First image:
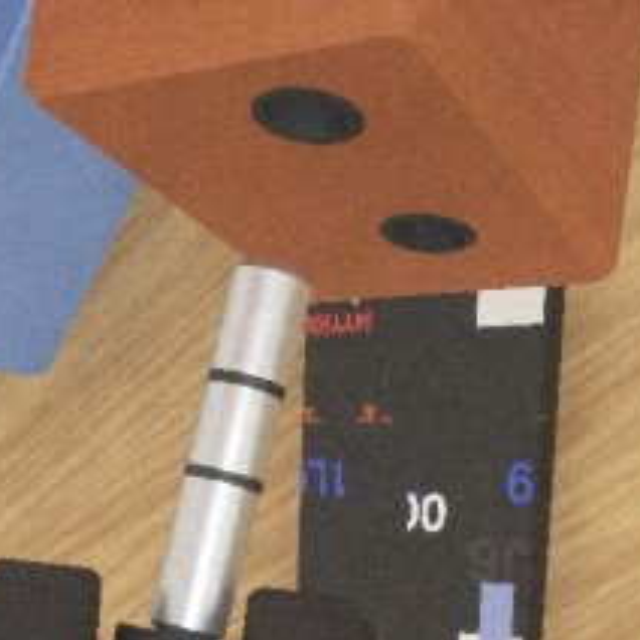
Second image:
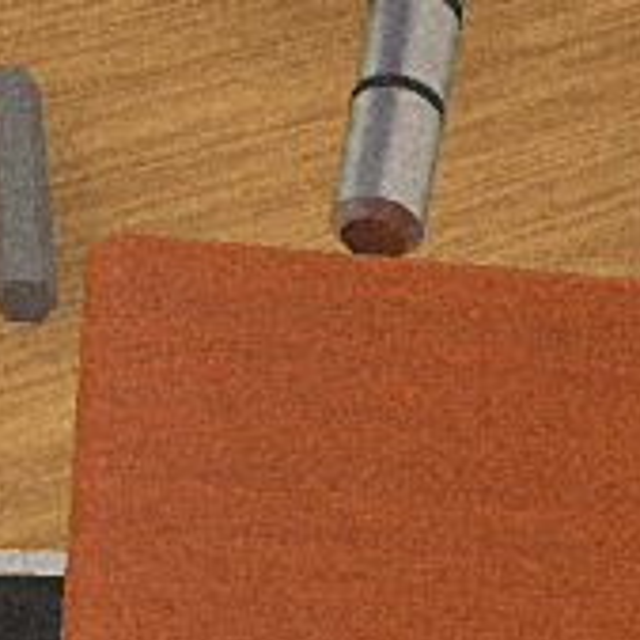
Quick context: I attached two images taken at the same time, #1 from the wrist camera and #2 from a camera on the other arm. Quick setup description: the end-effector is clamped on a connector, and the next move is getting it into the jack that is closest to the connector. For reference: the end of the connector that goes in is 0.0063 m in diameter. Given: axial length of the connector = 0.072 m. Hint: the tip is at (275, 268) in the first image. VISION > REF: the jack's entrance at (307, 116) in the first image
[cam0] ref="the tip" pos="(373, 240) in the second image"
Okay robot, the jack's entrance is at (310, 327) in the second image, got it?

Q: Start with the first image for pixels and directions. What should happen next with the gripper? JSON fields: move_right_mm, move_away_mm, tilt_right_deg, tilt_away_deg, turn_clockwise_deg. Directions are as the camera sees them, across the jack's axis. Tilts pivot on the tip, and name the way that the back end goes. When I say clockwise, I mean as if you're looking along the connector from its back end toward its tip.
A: {"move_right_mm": 0.9, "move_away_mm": -6.2, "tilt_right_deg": 6, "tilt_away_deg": -5, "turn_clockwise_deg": 0}
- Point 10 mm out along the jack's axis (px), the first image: (289, 249)
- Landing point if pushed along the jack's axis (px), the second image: (370, 371)
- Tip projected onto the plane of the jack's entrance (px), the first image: (291, 151)
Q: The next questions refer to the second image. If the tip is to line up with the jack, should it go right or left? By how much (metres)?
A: 0.0038 m left
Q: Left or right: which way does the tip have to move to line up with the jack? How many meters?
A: 0.0038 m left
